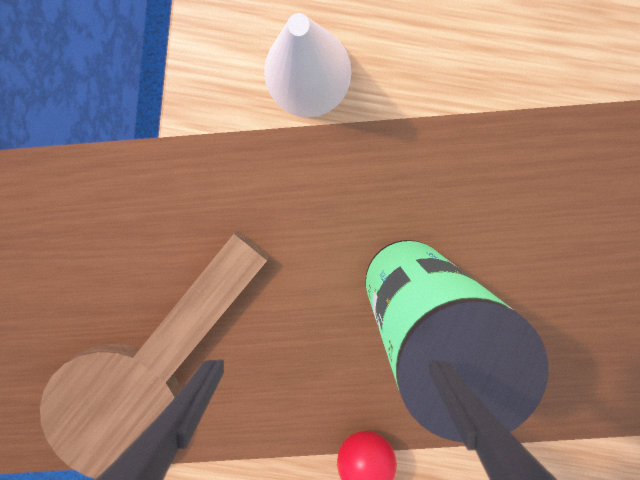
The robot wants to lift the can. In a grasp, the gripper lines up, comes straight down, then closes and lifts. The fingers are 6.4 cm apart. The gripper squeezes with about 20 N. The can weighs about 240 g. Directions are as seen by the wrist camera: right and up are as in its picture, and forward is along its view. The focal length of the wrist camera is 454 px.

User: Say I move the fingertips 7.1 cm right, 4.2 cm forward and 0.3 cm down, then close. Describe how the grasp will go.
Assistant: A finger hits the can on the way in.
